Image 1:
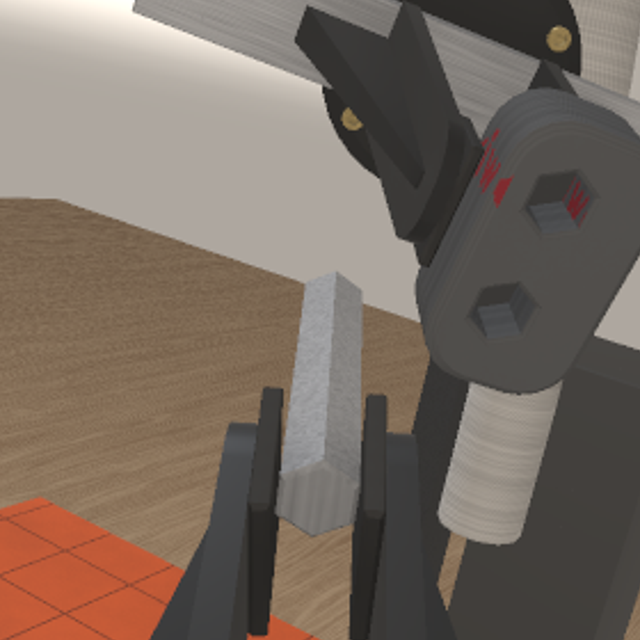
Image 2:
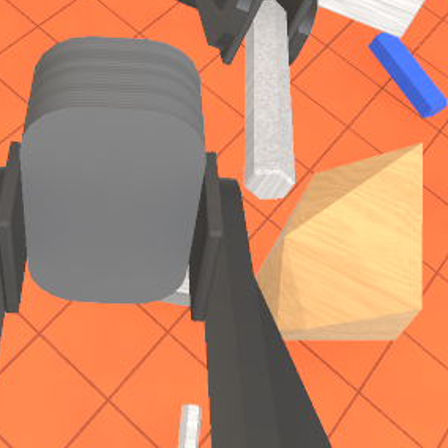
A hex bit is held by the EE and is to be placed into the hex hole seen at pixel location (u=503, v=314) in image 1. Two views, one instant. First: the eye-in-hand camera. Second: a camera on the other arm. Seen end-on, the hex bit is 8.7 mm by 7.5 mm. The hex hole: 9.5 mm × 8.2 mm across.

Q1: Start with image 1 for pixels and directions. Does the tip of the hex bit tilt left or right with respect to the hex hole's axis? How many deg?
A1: 2° right

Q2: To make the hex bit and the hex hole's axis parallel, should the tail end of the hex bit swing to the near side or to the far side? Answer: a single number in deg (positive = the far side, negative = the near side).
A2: 6

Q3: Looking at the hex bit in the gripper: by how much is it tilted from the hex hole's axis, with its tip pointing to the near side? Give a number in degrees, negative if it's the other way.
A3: -6

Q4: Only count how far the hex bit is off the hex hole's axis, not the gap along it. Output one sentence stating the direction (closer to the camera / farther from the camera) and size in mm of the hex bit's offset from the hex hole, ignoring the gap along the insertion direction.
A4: The hex bit is 10.2 mm closer to the camera.

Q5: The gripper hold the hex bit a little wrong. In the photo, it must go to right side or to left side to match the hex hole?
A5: Right side

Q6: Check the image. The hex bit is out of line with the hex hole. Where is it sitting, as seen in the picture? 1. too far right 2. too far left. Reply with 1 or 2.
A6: 2

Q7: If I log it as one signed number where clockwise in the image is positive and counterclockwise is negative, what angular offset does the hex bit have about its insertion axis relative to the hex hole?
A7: -14°

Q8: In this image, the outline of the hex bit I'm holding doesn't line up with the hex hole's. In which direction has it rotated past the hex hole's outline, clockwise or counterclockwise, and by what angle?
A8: Counterclockwise, 14°.

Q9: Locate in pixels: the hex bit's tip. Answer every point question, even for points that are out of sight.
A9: (331, 299)

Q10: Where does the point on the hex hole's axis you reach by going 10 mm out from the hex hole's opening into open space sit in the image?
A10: (516, 349)

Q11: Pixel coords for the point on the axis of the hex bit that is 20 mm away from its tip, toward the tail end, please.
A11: (327, 364)

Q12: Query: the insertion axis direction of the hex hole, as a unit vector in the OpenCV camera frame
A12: [-0.06, -0.53, 0.84]

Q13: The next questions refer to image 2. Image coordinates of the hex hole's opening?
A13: (128, 176)

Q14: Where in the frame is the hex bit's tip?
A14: (269, 186)

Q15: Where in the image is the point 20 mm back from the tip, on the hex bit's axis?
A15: (267, 106)

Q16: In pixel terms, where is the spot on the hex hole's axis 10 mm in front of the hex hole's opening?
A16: (129, 134)

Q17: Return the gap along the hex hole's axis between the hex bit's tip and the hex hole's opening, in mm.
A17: 3.6

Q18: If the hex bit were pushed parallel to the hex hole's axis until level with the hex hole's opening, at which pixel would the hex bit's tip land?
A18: (272, 202)

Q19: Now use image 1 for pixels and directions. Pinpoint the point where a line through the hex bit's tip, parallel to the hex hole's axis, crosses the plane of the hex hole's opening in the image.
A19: (330, 287)
